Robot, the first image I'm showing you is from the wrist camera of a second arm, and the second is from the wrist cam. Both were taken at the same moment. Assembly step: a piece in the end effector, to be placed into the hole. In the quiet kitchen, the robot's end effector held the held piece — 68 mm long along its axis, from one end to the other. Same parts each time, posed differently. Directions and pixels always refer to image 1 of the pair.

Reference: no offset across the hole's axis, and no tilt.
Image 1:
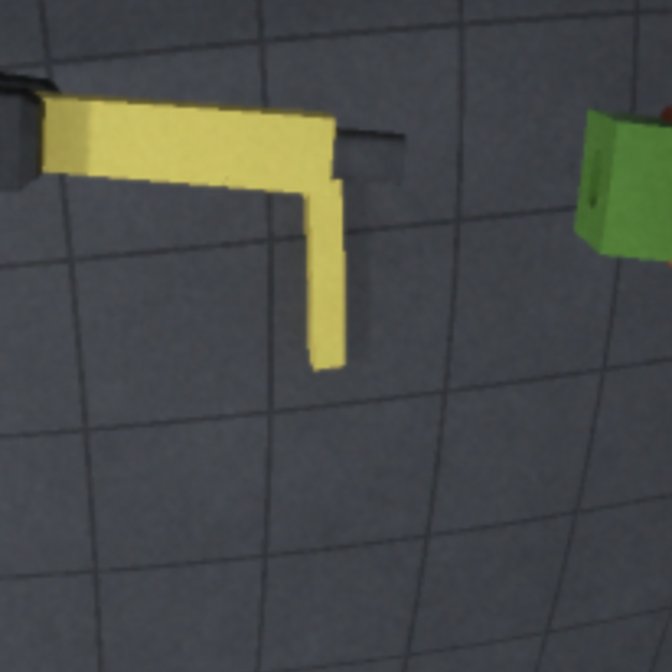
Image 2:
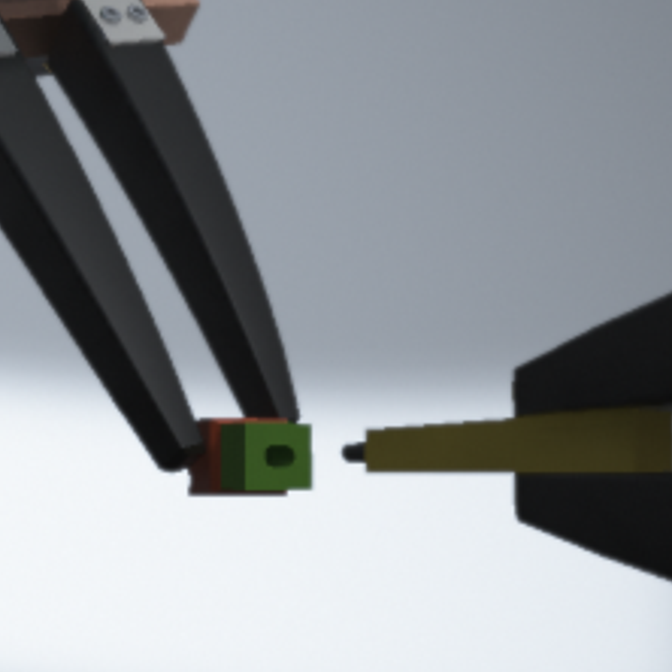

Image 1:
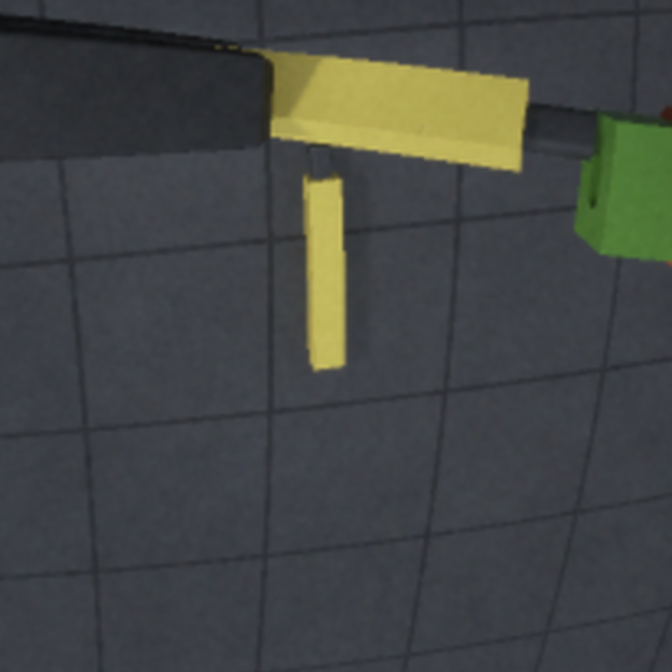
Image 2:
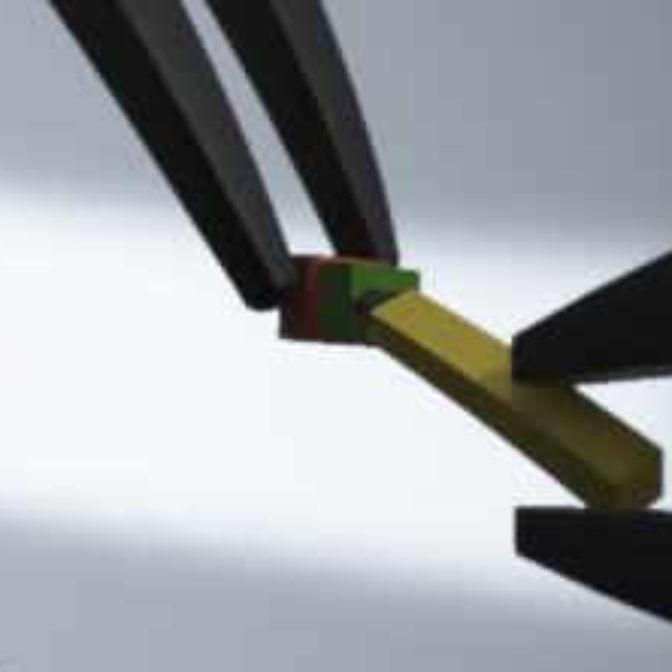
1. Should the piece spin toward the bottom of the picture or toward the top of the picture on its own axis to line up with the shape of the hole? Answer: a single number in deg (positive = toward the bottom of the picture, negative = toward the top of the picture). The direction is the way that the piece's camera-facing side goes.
30
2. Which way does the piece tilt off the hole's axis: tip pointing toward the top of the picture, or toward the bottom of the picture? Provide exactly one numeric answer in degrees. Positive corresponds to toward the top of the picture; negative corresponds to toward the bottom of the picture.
-2
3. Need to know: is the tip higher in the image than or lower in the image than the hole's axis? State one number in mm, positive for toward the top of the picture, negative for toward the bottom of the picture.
5
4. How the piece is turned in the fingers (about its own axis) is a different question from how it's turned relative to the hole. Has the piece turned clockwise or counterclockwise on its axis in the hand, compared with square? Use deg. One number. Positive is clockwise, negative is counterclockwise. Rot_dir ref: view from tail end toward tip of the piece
-30
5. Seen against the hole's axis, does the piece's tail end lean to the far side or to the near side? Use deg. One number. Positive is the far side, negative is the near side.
17
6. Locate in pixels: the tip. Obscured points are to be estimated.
(594, 136)
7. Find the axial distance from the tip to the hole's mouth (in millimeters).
1 mm

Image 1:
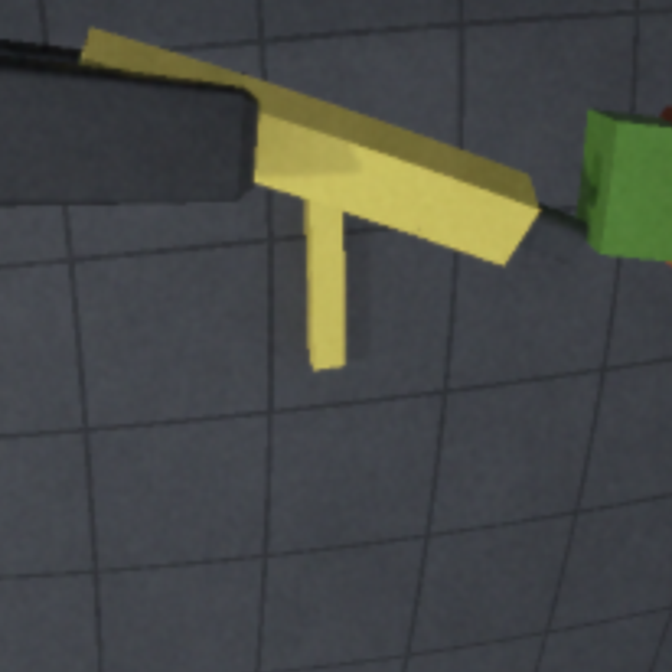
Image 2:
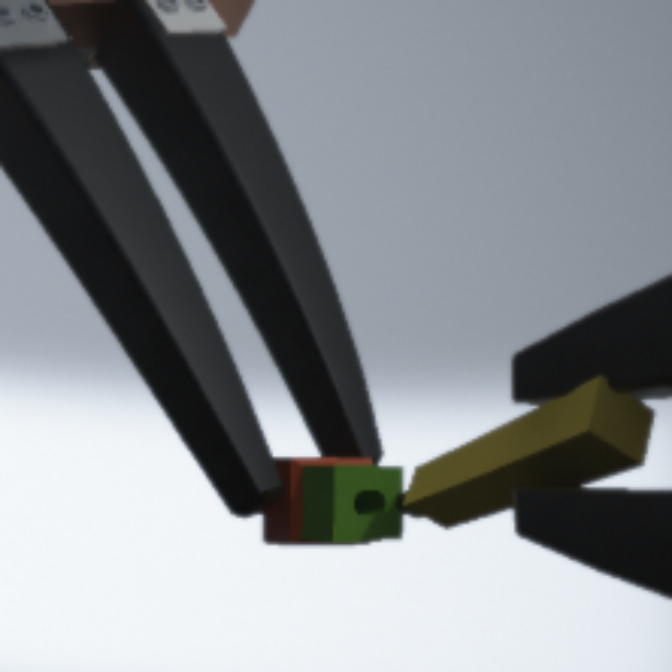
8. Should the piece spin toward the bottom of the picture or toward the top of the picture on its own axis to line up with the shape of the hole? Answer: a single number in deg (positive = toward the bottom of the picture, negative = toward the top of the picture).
-26
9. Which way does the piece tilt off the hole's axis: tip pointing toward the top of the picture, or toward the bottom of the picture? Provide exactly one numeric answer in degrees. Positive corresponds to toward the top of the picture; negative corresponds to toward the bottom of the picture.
-12
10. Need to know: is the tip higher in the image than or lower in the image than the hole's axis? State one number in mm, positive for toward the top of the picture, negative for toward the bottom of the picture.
-8
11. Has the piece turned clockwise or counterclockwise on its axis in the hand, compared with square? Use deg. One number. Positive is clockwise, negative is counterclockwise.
25
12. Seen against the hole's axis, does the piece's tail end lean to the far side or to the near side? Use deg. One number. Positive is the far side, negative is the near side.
-12
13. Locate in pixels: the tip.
(576, 242)
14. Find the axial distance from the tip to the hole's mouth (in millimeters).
1 mm

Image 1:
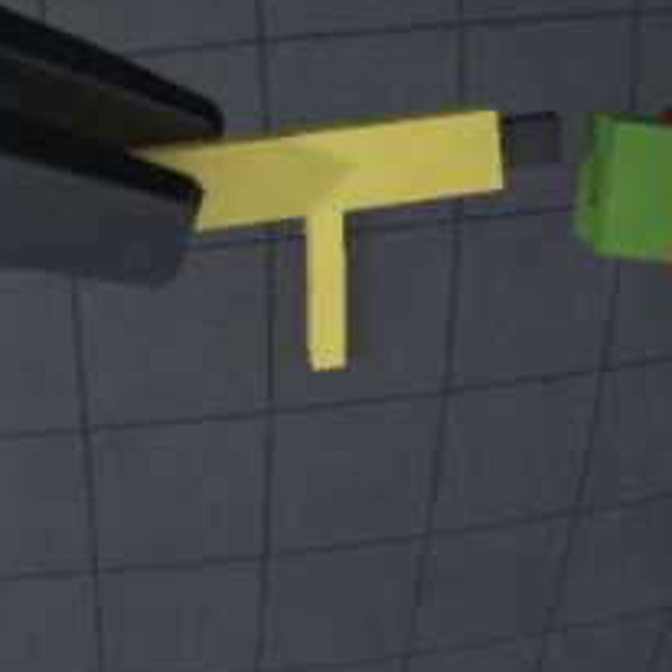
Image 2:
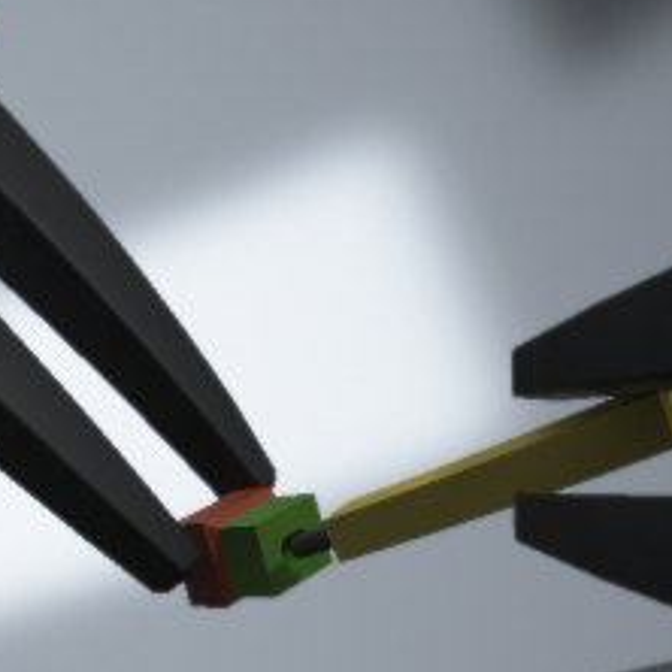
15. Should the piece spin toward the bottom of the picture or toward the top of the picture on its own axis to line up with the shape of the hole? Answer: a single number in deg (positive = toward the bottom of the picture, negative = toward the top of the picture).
1
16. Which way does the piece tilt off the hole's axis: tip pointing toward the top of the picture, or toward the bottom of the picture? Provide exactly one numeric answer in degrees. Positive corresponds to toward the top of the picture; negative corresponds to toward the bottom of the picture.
12
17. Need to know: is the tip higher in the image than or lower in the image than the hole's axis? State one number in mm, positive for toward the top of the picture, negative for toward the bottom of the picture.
5
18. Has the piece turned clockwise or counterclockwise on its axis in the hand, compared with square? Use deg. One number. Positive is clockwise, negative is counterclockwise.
-20
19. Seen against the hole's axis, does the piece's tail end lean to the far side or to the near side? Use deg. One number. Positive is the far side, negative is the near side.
-8
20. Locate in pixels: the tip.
(556, 136)
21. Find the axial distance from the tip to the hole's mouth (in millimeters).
6 mm

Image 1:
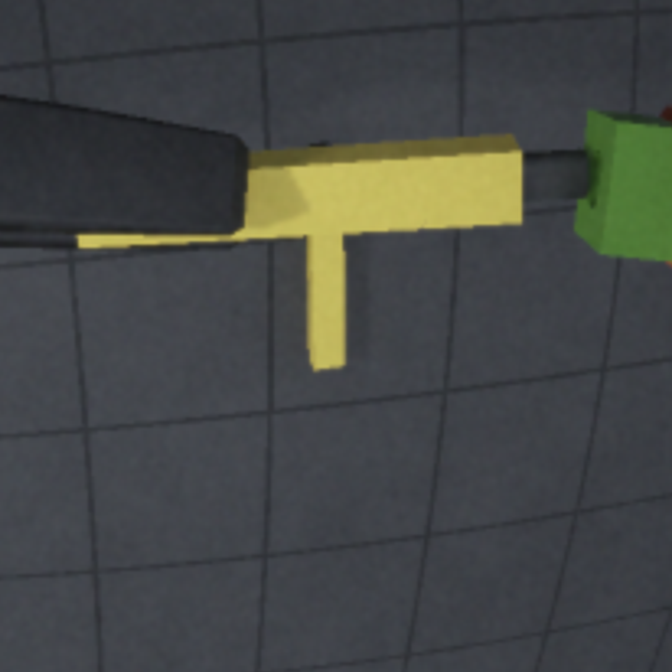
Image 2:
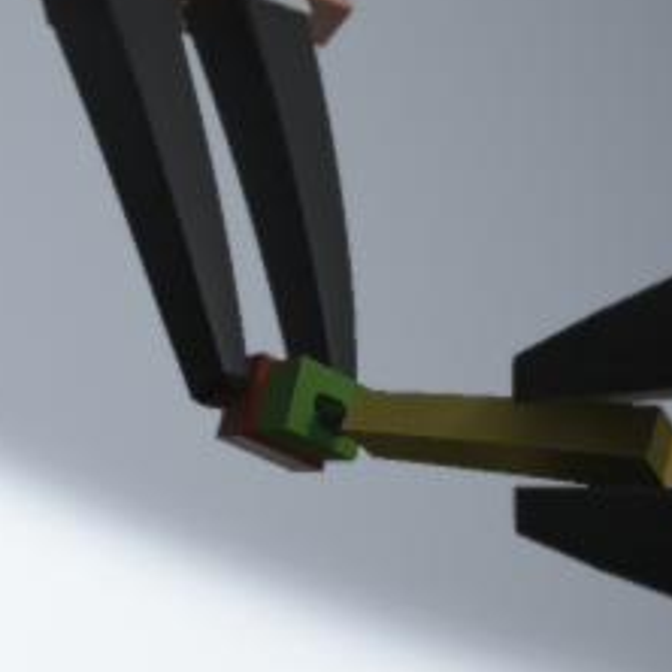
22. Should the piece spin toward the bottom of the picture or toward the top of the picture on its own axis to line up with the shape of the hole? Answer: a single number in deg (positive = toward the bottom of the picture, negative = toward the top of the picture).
-10
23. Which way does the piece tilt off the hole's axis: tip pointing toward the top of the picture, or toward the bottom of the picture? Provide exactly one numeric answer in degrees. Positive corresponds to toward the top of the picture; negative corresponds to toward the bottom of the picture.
9
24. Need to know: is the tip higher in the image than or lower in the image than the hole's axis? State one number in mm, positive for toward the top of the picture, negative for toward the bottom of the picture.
1
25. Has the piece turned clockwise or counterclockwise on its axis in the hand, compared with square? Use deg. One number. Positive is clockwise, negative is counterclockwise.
28
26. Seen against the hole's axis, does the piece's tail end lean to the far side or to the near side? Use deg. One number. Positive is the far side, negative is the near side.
4
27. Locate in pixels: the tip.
(585, 173)
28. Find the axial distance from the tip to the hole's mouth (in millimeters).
1 mm

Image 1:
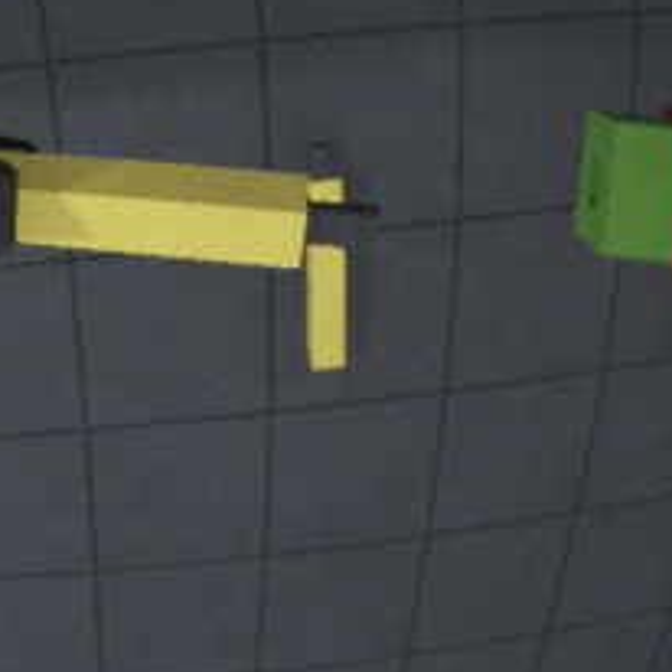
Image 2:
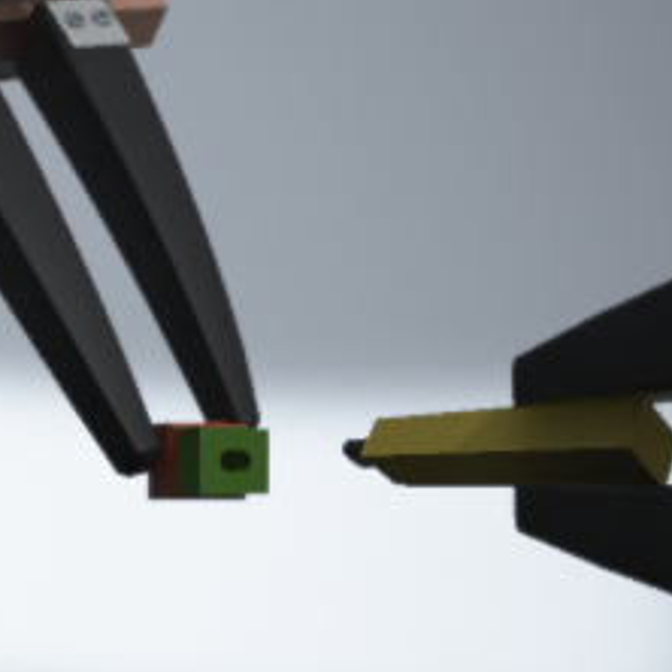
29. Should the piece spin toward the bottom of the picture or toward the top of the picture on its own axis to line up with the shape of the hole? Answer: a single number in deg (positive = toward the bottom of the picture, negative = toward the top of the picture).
-31
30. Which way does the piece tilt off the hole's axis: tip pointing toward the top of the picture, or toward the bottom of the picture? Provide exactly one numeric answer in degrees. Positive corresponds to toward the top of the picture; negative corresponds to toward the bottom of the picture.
0
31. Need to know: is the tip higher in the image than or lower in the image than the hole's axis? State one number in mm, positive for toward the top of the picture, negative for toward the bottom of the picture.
-9
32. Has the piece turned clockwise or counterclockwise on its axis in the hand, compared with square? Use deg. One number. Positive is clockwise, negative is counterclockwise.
31
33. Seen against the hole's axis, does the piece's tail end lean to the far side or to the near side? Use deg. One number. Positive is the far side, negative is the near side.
0
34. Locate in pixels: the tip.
(376, 228)
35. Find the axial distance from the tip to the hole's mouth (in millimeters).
29 mm
